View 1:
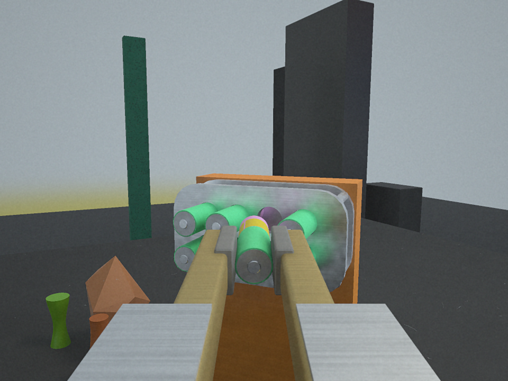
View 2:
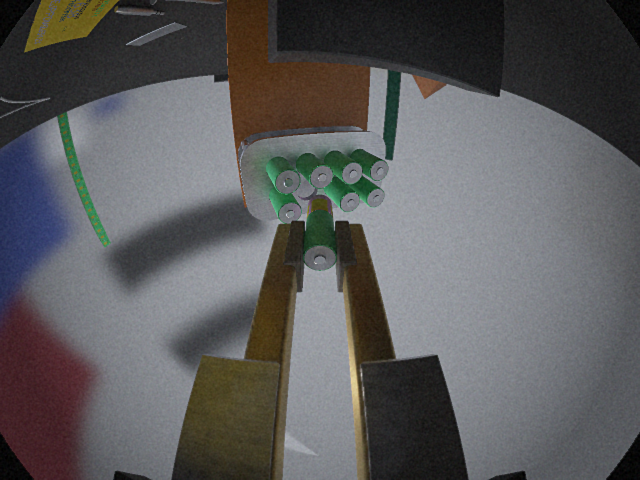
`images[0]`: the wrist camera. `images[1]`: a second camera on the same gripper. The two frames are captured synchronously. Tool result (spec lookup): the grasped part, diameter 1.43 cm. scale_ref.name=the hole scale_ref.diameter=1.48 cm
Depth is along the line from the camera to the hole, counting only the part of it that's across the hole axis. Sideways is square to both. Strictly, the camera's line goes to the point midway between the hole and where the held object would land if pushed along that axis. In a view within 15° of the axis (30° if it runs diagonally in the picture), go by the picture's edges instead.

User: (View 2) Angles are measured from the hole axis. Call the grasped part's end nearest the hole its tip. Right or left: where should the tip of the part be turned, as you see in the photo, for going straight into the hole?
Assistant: left

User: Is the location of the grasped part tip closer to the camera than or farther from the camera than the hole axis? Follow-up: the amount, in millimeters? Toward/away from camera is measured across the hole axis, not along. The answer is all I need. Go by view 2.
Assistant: 0.2 mm closer

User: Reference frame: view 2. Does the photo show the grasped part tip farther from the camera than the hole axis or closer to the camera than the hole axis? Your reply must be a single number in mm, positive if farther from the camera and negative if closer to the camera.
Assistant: -0.2

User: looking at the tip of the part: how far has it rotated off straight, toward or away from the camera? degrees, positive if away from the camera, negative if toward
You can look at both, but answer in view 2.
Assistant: +14°
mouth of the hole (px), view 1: x=269, y=220
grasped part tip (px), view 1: x=253, y=229
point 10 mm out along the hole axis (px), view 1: x=263, y=223
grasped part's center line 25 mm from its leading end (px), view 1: x=253, y=245
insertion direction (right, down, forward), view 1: [0.36, -0.12, 0.92]
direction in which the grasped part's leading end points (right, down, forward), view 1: [0.00, -0.17, 0.99]
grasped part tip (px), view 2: x=320, y=205
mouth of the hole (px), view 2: x=307, y=190
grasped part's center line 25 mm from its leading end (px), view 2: x=320, y=227
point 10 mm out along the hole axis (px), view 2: x=312, y=196
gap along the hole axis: 23.2 mm
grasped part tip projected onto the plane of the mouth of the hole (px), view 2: x=307, y=190
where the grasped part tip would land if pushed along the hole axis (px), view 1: x=269, y=220
